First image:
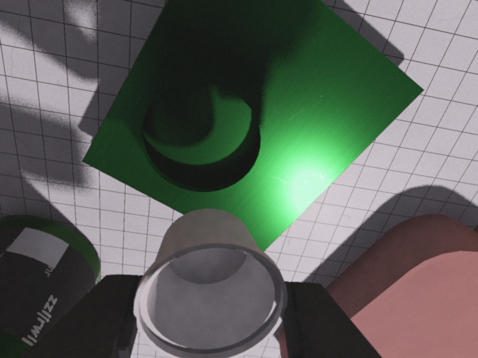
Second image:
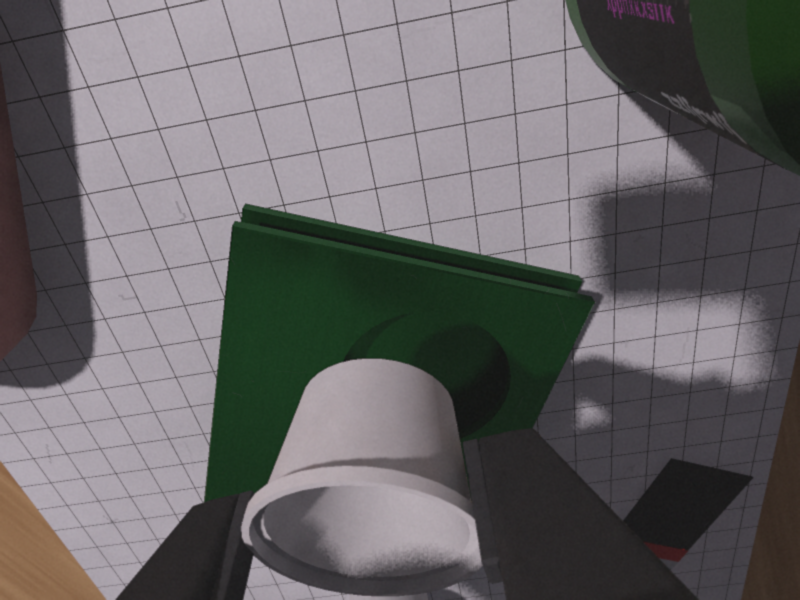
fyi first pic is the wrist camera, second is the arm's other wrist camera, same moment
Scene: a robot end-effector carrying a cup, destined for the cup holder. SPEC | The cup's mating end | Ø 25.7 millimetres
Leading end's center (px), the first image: [207, 248]
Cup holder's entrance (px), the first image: [201, 142]
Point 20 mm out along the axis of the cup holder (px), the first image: [195, 172]
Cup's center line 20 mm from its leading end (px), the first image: [211, 297]
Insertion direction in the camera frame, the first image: [-0.01, -0.51, 0.86]
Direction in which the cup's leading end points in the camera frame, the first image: [-0.13, -0.37, 0.92]
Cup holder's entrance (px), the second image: [424, 384]
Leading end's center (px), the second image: [377, 410]
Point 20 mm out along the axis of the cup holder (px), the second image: [430, 449]
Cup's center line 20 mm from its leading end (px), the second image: [366, 523]
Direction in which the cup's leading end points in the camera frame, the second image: [0.06, -0.65, 0.75]
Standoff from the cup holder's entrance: 28.2 mm
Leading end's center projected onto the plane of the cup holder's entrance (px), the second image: [379, 319]
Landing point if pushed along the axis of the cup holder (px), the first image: [212, 193]
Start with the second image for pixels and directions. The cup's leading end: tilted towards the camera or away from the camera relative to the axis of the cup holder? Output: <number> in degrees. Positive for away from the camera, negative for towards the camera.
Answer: -10
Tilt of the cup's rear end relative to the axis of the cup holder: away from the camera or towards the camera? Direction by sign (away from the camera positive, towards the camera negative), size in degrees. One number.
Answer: 10
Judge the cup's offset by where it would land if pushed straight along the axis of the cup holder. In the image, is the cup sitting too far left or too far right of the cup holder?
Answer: Left
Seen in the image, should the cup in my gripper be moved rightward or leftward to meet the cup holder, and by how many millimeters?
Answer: Rightward, 9.4 mm
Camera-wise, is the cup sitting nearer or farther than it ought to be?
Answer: nearer
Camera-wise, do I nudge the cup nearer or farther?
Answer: farther
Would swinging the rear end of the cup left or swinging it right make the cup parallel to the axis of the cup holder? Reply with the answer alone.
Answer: Right
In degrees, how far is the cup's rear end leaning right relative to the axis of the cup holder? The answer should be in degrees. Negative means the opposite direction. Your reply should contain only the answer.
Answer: -4
